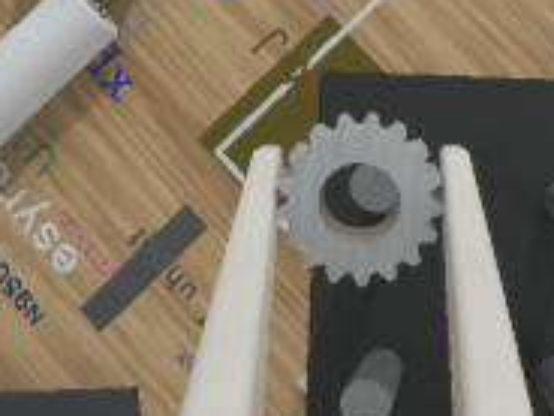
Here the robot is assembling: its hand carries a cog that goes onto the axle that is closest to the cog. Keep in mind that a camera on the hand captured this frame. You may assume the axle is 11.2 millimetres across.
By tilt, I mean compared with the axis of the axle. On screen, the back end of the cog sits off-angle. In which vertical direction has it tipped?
Down
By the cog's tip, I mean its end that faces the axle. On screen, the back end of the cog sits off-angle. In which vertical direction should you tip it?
Up
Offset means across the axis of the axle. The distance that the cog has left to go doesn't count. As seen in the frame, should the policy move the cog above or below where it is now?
Above
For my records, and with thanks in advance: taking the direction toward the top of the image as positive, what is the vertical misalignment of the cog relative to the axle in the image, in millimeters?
-2.5 mm
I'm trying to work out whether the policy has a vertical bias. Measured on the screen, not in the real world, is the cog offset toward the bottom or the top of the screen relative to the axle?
Bottom
